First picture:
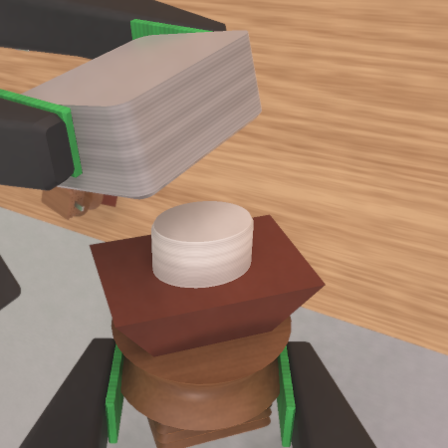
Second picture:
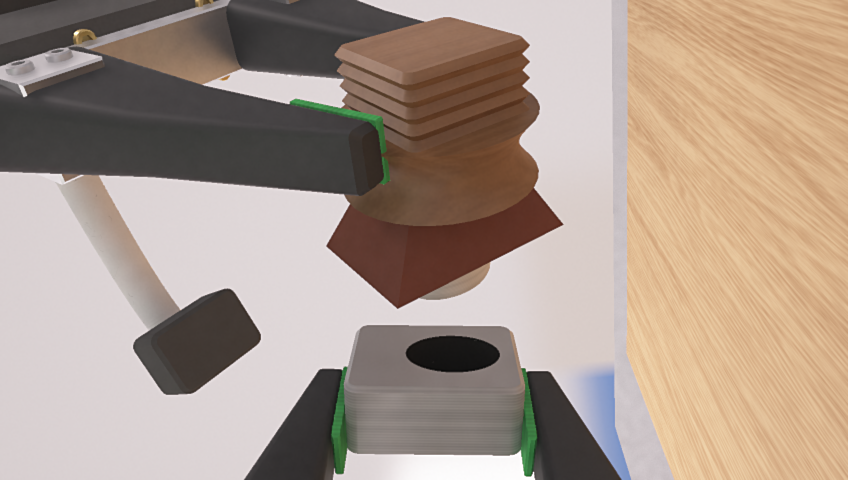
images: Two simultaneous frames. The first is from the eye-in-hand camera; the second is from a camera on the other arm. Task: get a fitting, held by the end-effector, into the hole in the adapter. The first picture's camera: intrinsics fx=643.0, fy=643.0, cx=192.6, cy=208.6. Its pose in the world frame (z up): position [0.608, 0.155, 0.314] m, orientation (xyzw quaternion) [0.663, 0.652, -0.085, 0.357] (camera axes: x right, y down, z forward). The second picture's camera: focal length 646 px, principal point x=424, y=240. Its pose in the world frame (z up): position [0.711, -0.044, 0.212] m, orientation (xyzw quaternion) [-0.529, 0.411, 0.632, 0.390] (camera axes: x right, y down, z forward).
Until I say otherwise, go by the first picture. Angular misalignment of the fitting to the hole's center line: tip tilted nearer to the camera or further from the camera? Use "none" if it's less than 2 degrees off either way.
nearer

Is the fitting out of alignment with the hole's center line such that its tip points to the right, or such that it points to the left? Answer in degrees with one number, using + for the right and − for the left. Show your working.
Tip at x=202, y=220
50 mm back along its center line: x=200, y=400
If it were straight, that would be at x=247, y=407
The difference has a component of 44.8 px to the left
At about 4.3 px/mm, that's 44.8 / 4.3 = 10.4 mm
Its rear end leans asin(10.4 / 50) = 12° that way, so its tip points to the right
=> +12

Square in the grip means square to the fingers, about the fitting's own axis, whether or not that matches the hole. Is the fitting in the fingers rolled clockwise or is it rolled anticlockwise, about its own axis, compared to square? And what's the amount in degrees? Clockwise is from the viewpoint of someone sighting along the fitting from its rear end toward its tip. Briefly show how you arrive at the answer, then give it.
Across its tip, its midline runs from x=155, y=228 to x=248, y=212
Square in the fingers, that would run from x=153, y=219 to x=252, y=221
So it's rolled about 19° clockwise
=> 19 degrees clockwise

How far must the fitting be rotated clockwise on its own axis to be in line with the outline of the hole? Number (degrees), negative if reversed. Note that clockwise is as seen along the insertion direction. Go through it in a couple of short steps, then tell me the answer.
Across its tip, its midline runs from x=155, y=228 to x=248, y=212
Matched to the hole, that would run from x=172, y=242 to x=230, y=200
So it's rolled about 36° anticlockwise
=> +36

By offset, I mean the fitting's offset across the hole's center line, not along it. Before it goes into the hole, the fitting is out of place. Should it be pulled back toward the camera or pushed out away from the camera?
Pushed out

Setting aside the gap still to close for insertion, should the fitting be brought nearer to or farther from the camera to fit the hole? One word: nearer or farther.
farther
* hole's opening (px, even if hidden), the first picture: x=168, y=139
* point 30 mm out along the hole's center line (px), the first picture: x=201, y=270
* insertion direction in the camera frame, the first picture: [-0.21, -0.87, -0.45]
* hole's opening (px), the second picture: x=452, y=353
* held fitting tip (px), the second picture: x=447, y=275
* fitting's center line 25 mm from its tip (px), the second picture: x=439, y=172
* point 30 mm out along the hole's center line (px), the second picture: x=455, y=223
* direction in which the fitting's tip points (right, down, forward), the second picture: [0.08, 0.83, 0.55]
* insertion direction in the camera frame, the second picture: [0.00, 0.93, 0.36]
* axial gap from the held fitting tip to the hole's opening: 16.4 mm
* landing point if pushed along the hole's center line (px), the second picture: x=446, y=342
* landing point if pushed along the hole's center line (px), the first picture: x=184, y=143

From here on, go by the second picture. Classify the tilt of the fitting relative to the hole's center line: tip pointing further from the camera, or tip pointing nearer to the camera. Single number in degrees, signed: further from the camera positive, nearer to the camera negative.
+12

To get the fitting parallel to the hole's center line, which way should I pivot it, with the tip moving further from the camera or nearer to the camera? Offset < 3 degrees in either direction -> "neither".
nearer
